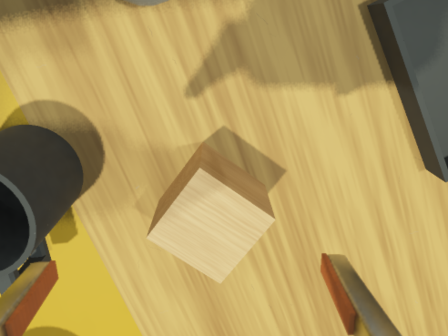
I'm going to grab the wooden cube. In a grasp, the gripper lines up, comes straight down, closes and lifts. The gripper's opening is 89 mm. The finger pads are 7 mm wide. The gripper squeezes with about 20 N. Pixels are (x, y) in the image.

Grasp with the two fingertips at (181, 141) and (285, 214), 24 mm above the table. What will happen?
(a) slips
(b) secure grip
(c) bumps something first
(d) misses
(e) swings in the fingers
b
